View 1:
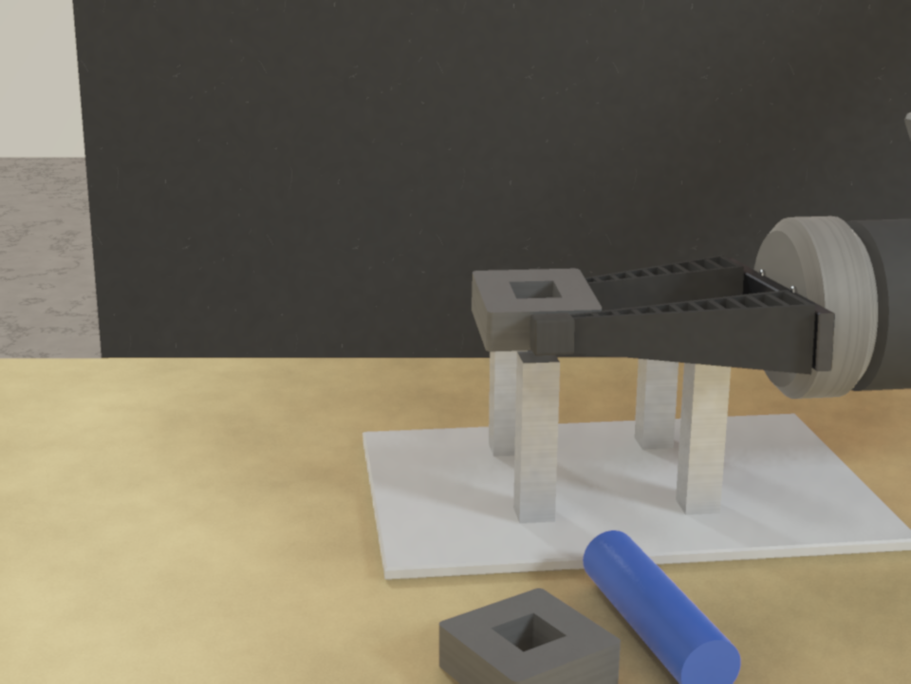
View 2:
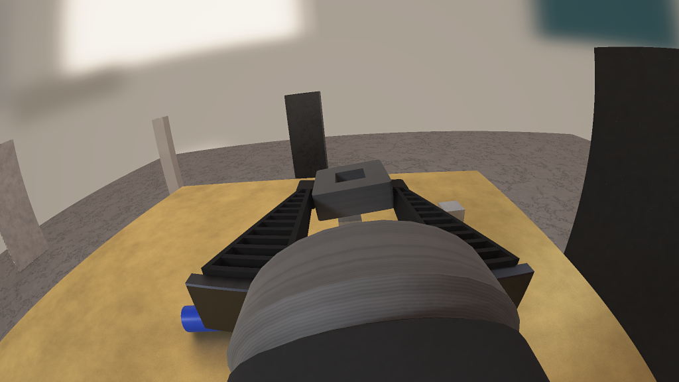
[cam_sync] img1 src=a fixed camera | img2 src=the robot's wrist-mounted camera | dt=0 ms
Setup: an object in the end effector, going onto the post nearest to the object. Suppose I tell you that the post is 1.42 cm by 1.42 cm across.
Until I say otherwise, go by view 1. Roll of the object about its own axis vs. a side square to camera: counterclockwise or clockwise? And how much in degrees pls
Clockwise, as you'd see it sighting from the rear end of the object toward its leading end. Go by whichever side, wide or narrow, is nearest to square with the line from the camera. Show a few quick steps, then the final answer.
Across its leading end, its midline runs from (478, 329) to (587, 326)
Square to the camera, that would run from (477, 325) to (589, 330)
So it's rolled about 11° counterclockwise
So: Counterclockwise, 11°
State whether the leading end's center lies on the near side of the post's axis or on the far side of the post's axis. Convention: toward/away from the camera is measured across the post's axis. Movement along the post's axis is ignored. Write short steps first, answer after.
View 1: leading end at (533, 327), post at (538, 356)
View 2: leading end at (354, 199), post at (349, 216)
Let g be the gap along the axis, d the offset away from view 1's camera, and s the offset to the right in view 1
s ≈ -2.1 mm
In view 1 it looks 11.1 mm out along the axis: 0.95 g + 0.32 d = 11.1
In view 2 it looks 3.6 mm across the axis (right is positive): 0.98 d - 0.18 s = 3.6
Solving: g = 10.6 mm, d = 3.3 mm
So: Far side
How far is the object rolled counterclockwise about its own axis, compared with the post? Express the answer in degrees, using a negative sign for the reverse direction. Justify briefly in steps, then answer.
Across its leading end, its midline runs from (478, 329) to (587, 326)
Matched to the post, that would run from (478, 329) to (587, 326)
So it's rolled about 0°
So: 0
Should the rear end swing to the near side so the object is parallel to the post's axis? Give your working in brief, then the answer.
If it were straight, the object would be seen about 72° from end-on
It's seen about 67° from end-on
Its rear end leans 72 - 67 = 5° to the near side, so its leading end points to the far side
So: No
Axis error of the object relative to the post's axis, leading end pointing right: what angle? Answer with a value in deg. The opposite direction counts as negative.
-1
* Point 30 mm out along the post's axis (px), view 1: (540, 281)
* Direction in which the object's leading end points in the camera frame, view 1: [-0.02, 0.91, 0.40]
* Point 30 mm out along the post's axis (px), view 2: (345, 170)
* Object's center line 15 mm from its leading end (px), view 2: (349, 176)
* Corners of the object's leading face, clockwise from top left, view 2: (321, 191), (382, 180), (395, 208), (318, 221)
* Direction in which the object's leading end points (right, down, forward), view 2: [0.18, 0.91, 0.38]
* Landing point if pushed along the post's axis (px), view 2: (355, 214)
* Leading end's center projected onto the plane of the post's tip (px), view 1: (532, 353)
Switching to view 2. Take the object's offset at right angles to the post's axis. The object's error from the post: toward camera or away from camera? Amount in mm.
Away from camera, 1.6 mm.
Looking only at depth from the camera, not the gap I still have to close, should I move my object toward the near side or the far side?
Toward the near side.
